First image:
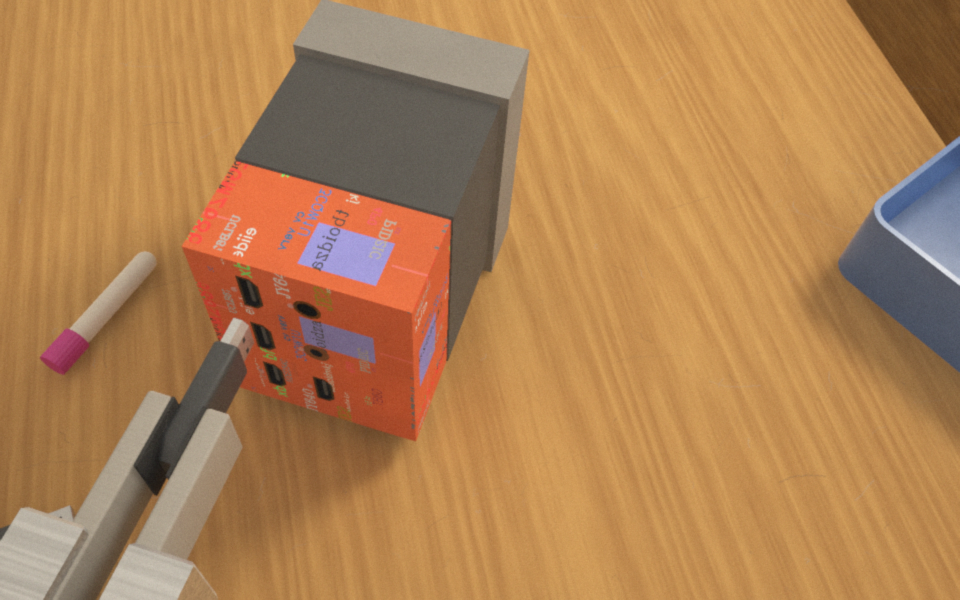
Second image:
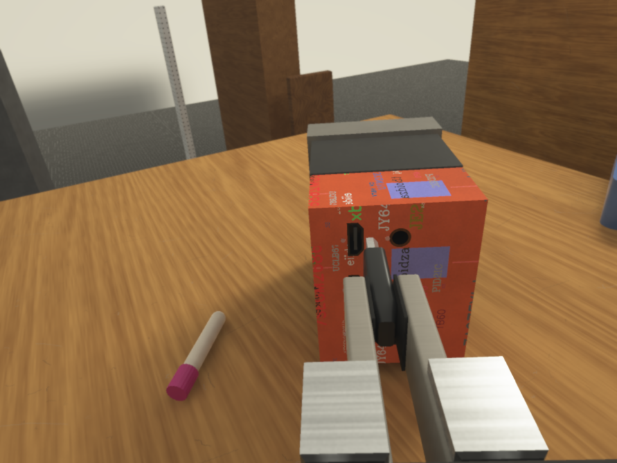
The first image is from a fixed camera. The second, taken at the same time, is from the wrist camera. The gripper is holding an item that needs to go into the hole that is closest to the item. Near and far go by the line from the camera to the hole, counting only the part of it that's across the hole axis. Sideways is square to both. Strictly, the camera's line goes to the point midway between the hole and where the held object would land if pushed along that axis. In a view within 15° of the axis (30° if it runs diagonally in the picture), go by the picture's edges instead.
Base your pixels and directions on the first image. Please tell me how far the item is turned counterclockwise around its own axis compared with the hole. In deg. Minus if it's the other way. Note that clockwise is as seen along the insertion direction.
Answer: 0
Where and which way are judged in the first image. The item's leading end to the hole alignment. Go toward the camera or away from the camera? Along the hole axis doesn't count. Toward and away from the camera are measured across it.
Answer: Away
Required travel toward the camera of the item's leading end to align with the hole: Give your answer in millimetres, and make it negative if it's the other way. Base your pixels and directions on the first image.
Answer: -4.3
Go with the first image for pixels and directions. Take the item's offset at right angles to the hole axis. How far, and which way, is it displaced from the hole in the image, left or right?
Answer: 4.1 mm right
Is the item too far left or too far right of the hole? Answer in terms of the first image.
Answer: right
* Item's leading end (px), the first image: x=245, y=331
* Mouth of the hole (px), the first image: x=250, y=293
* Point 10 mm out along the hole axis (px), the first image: x=236, y=319
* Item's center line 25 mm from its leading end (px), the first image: x=206, y=402
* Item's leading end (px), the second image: x=371, y=252
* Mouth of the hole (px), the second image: x=355, y=239
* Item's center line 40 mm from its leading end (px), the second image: x=383, y=320
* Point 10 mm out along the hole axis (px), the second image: x=357, y=252
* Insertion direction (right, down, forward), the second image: [0.03, -0.49, 0.87]
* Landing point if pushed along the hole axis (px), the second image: x=368, y=234
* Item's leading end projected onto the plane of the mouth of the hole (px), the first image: x=265, y=294
